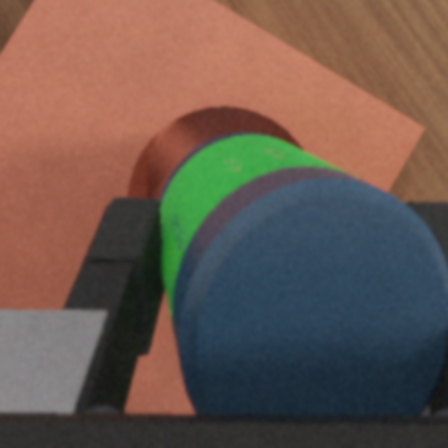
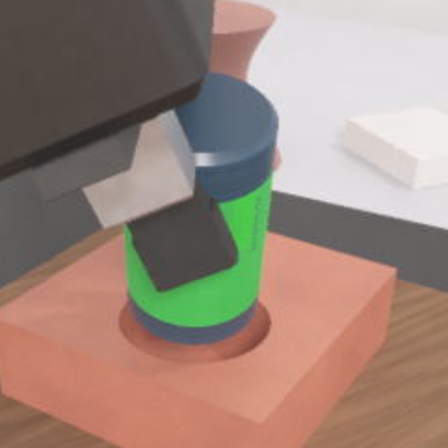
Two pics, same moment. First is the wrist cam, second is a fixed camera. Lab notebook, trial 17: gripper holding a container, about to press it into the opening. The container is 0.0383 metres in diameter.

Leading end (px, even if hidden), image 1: [240, 215]
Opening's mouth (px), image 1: [223, 203]
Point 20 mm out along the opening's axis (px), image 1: [212, 225]
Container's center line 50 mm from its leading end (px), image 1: [299, 292]
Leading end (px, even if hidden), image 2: [193, 300]
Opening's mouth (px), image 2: [194, 319]
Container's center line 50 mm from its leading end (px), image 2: [197, 159]
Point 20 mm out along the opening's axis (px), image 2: [195, 261]
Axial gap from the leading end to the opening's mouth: 9.7 mm
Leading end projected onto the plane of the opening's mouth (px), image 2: [192, 328]
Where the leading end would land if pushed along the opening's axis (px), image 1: [244, 205]

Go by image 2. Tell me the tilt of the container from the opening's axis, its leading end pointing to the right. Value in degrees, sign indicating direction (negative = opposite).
-0.7

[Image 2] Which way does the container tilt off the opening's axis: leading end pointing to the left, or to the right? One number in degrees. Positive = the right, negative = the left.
-0.7

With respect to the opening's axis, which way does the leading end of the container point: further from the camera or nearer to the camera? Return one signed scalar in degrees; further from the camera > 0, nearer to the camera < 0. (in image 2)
14.8

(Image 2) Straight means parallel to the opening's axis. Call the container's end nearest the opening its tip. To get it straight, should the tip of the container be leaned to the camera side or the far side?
Lean it 14.8° to the camera side.

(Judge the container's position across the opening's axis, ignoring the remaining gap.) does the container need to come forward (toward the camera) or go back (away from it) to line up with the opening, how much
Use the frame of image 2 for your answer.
back, 5.1 mm

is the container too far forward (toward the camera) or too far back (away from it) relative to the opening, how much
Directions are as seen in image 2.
too far forward, 5.1 mm

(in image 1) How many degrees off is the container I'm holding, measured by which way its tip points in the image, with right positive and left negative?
-14.8°

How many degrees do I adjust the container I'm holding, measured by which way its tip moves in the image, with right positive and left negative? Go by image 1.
14.8°
